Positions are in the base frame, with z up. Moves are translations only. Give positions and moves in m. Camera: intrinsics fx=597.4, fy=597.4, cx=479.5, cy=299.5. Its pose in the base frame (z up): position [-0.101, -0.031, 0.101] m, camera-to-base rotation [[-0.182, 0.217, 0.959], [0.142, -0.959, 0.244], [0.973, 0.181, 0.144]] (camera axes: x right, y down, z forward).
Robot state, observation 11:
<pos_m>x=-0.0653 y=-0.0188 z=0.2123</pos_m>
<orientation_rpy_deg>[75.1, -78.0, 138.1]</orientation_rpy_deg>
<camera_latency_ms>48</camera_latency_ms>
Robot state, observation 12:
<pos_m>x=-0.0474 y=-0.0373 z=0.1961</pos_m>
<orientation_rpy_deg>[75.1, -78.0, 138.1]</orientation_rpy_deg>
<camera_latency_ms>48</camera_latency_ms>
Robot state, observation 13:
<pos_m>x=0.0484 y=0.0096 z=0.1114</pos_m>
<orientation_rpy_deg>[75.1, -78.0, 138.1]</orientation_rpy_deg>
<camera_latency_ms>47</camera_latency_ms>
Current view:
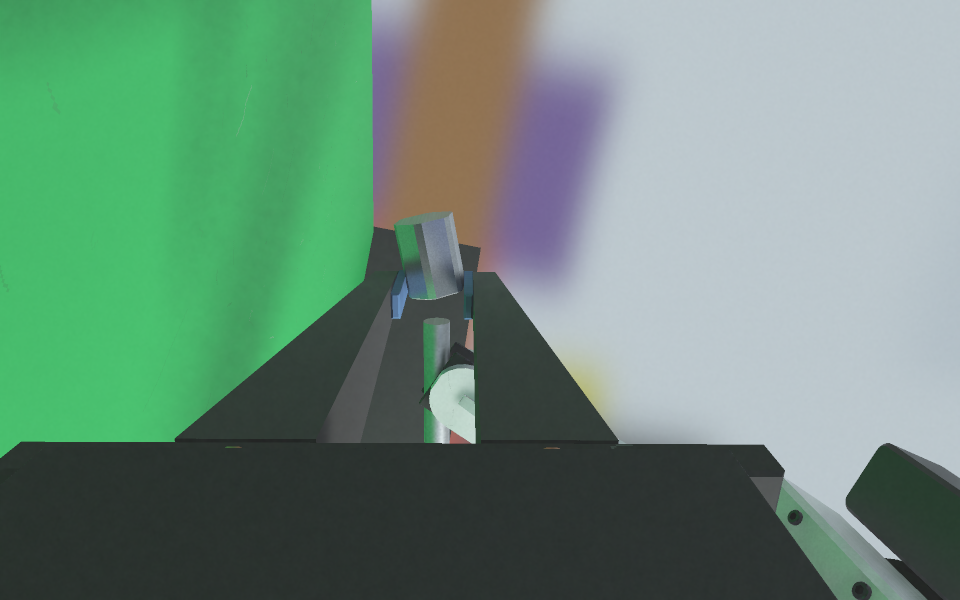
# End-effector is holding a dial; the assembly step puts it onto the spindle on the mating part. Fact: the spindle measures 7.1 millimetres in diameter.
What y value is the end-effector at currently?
0.0096 m
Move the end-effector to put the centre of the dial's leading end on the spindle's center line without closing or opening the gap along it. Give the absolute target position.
x=0.0520 y=0.0114 z=0.1112
